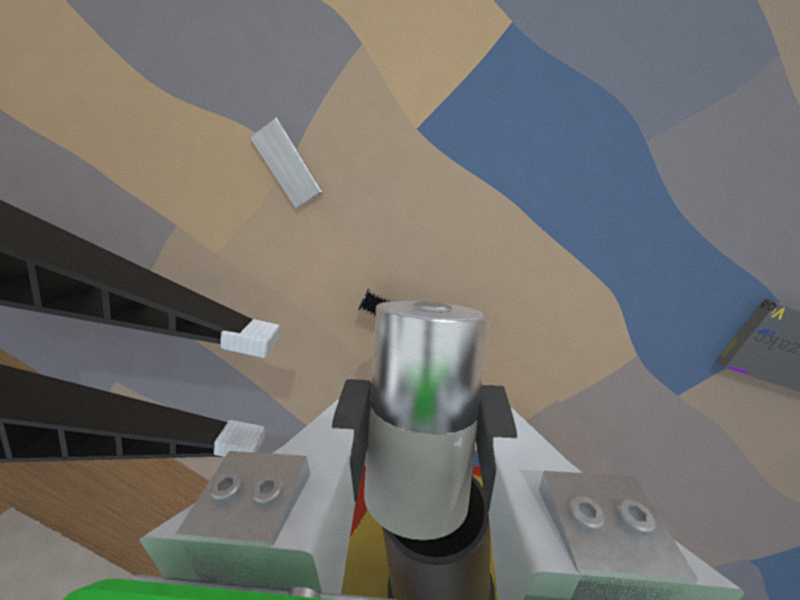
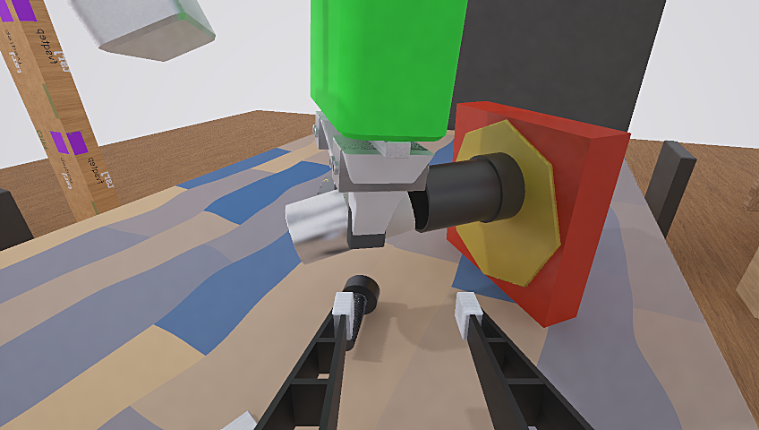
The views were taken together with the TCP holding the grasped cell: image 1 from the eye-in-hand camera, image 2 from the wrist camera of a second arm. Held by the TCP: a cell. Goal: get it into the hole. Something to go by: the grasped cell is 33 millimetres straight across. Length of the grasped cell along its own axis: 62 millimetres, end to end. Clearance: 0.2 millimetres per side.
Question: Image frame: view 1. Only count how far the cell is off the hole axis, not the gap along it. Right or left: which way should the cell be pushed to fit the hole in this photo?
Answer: It should be pushed to the right.
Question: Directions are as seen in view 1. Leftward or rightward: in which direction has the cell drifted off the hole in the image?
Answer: Leftward
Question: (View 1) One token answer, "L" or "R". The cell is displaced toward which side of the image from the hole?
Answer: L
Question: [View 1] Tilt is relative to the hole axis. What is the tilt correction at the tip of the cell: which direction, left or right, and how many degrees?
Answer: Right, 9°
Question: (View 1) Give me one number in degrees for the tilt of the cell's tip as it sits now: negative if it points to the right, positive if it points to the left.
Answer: +9°
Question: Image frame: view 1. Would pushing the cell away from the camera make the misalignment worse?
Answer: No
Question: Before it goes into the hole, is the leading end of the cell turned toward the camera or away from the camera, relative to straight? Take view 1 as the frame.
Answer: toward
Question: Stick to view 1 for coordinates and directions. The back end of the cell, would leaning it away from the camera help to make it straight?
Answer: No
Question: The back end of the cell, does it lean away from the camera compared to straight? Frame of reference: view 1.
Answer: Yes
